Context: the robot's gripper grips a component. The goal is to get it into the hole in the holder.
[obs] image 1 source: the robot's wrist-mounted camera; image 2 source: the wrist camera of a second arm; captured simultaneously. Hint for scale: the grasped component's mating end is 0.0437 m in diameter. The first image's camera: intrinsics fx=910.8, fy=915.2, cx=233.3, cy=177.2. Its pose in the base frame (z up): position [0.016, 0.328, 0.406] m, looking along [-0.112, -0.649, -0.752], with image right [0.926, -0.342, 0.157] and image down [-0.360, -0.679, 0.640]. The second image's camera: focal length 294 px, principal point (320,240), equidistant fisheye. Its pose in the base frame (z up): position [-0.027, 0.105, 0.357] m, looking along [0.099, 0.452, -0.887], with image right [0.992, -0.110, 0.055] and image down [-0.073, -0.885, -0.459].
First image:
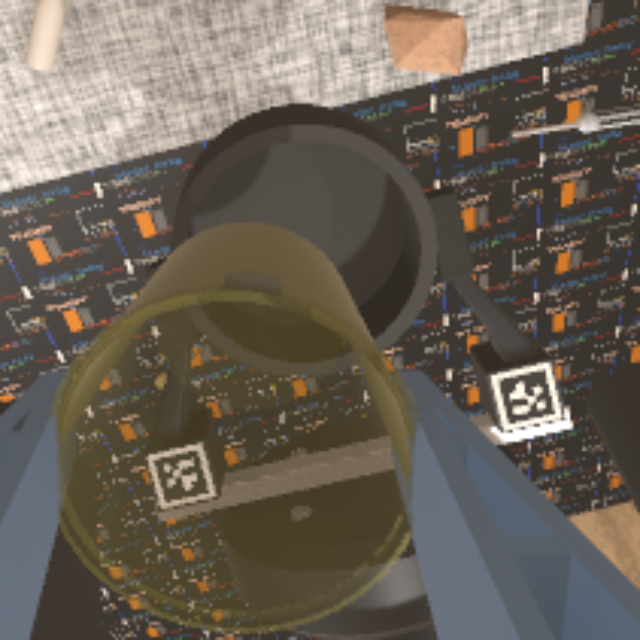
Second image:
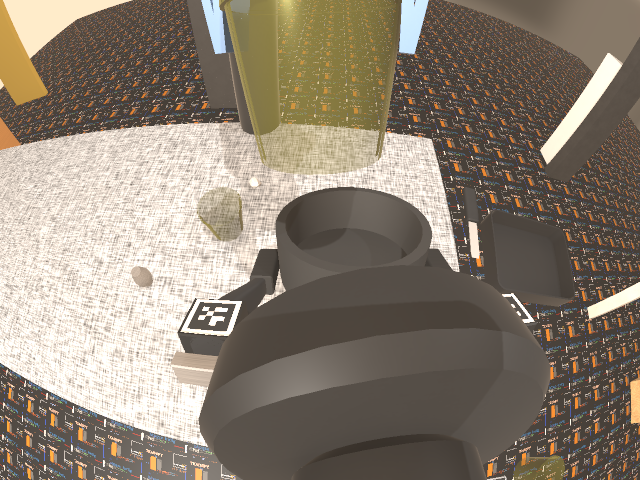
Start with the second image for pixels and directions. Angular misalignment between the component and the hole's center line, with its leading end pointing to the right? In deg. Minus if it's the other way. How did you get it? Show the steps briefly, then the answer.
Leading end at (320,151)
50 mm back along its center line: (314,12)
If it were straight, that would be at (321,12)
The difference has a component of 6.6 px to the left
At about 3.12 px/mm, that's 6.6 / 3.12 = 2.1 mm
Its back end leans asin(2.1 / 50) = 2° that way, so its leading end points to the right
=> 2
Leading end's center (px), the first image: (248,319)
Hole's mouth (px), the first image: (303,255)
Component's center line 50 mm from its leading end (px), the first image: (235,449)
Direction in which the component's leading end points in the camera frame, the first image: [0.06, -0.27, 0.96]
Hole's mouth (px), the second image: (354,221)
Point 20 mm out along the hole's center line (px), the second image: (357,176)
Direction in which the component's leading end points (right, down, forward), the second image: [0.04, 0.81, 0.58]
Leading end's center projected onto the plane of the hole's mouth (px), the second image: (320,220)
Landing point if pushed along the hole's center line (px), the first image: (248,269)
